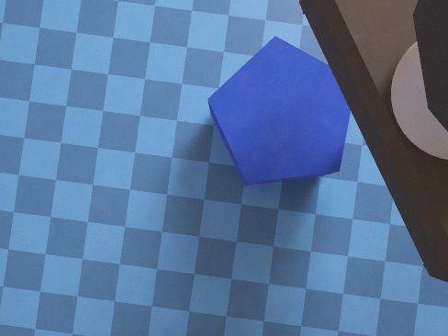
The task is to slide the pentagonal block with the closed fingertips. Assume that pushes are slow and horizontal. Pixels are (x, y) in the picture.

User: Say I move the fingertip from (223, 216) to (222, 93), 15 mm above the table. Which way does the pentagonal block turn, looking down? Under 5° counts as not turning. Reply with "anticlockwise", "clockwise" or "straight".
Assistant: clockwise
